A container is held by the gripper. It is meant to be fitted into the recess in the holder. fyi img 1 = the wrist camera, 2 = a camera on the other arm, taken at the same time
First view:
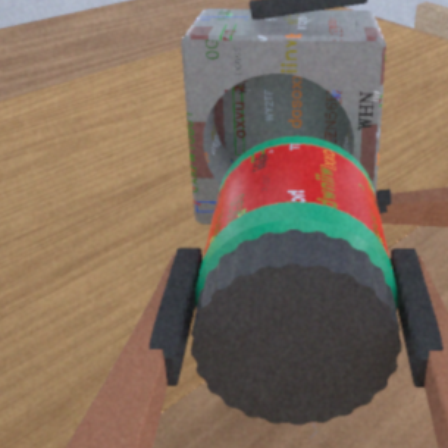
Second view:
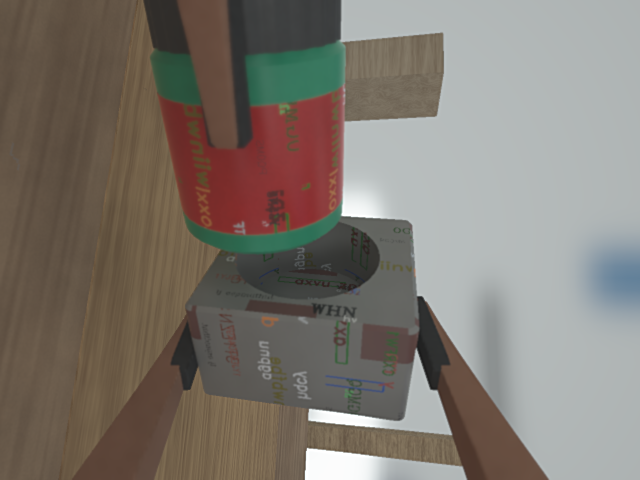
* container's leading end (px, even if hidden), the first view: (296, 204)
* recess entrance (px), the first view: (278, 145)
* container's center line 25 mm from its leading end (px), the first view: (296, 254)
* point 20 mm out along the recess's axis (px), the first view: (275, 175)
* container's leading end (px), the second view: (265, 214)
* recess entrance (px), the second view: (307, 253)
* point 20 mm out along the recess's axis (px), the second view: (306, 197)
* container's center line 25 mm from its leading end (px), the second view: (257, 131)
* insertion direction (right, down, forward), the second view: [0.02, 0.85, 0.52]
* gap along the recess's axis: 16.5 mm
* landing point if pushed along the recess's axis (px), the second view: (269, 260)
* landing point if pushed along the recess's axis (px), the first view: (297, 178)
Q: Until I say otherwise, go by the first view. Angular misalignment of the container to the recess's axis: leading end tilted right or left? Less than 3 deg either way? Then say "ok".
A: ok
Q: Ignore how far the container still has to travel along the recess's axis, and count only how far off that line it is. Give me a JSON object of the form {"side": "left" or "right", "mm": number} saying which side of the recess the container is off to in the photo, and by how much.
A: {"side": "right", "mm": 6.7}
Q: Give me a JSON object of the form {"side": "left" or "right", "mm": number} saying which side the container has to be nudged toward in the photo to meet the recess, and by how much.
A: {"side": "left", "mm": 6.7}
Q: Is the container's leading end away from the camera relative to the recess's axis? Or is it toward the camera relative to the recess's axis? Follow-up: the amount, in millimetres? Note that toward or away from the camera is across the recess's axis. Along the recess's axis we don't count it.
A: away, 10.8 mm
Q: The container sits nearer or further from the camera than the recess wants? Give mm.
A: Further, 10.8 mm.
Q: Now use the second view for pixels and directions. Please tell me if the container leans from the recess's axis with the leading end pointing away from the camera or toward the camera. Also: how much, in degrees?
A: away, 1 deg
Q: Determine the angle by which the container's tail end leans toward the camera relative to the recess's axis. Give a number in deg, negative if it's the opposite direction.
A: 1
